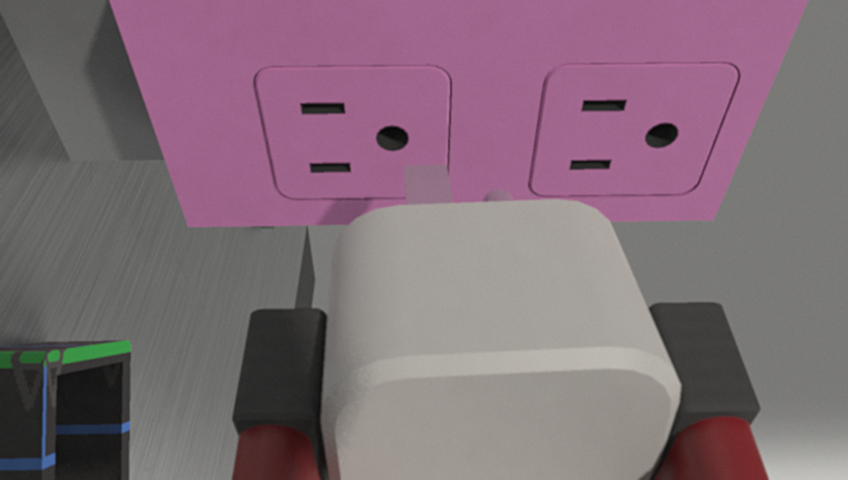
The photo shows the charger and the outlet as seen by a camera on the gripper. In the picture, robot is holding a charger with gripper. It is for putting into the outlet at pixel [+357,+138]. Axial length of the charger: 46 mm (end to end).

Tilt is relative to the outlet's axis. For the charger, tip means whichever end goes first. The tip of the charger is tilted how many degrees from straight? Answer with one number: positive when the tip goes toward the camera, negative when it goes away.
-9°

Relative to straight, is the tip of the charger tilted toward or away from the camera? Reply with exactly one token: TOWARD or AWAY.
AWAY

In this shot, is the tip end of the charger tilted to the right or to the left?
It's tilted to the left.

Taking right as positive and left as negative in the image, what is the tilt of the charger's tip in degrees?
-2°

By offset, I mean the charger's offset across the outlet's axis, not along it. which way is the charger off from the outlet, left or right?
right

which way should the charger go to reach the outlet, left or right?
left

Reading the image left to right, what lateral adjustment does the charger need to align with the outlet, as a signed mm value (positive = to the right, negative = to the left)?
-16.2 mm

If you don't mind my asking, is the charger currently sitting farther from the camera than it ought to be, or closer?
closer

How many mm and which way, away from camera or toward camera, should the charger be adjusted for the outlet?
0.7 mm away from the camera.

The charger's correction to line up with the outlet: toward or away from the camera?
Away
